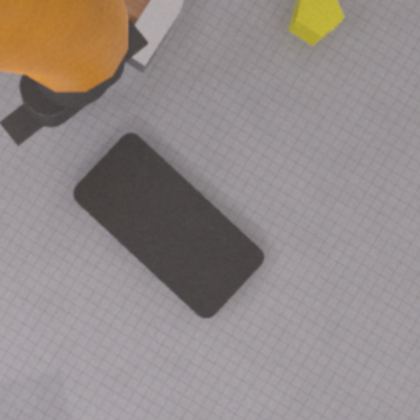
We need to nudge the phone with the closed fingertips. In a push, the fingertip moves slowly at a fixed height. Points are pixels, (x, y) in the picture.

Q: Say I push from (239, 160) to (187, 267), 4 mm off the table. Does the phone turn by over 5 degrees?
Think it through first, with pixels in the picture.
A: In the picture, it goes mostly down.
The center of mass is at (168, 225).
The push's line passes right of the center of mass.
Pushing down, right of the center of mass, turns it clockwise.
Answer: Yes.
